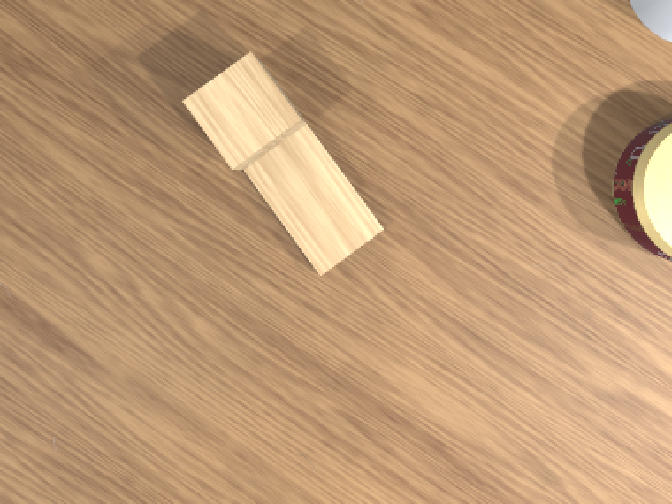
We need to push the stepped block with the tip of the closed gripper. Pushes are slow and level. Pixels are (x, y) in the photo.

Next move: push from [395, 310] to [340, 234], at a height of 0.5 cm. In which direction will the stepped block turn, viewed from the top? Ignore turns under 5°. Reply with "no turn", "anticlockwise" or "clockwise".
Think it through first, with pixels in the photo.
In the photo, it goes mostly up.
The center of mass is at [267, 138].
The push's line passes through the center of mass.
Pushing up, through the center of mass, slides it with almost no turn.
Answer: no turn
